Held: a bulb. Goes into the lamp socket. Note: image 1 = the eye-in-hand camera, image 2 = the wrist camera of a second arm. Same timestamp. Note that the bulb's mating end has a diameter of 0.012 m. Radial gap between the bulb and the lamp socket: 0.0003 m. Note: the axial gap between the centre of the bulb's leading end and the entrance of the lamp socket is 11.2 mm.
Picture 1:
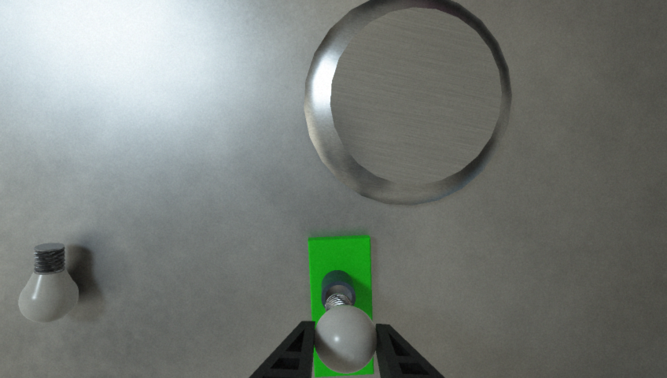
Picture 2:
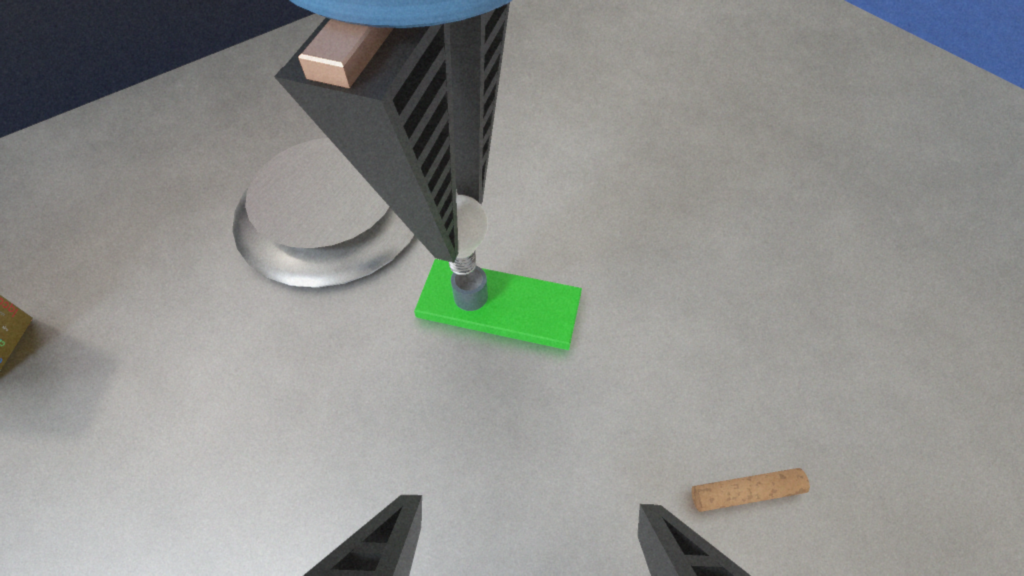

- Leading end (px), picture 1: [338, 305]
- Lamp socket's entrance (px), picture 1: [338, 297]
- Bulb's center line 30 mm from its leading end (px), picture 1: [346, 344]
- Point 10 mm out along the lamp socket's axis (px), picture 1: [339, 307]
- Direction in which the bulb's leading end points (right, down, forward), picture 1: [-0.09, -0.14, 0.99]
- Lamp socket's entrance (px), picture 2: [468, 278]
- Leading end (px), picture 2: [462, 264]
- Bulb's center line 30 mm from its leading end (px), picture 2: [458, 217]
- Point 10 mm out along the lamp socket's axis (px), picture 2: [467, 266]
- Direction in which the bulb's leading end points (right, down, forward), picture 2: [-0.02, 0.59, 0.80]
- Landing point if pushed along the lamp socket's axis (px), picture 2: [464, 279]
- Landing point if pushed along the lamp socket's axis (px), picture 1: [337, 294]
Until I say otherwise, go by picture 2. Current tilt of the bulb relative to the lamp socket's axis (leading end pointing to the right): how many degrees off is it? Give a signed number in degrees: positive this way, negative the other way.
-2
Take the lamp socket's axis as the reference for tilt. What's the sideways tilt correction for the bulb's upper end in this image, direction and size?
Left, 2°
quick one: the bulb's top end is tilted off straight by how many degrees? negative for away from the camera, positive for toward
-3°
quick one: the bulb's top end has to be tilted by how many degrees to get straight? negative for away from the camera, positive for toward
+3°
